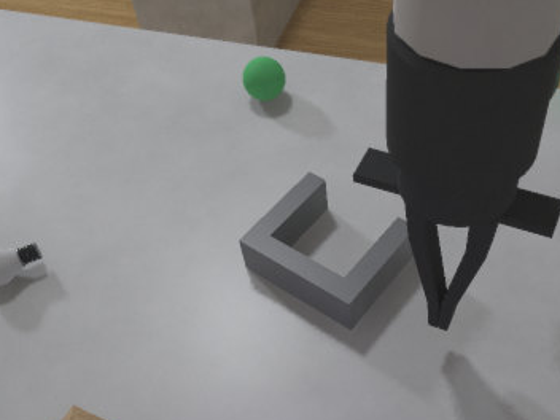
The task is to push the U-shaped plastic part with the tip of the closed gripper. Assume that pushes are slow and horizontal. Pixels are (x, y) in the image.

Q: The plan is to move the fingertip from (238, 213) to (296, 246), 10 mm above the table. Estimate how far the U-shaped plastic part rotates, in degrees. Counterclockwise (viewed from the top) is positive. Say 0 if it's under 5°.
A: 0
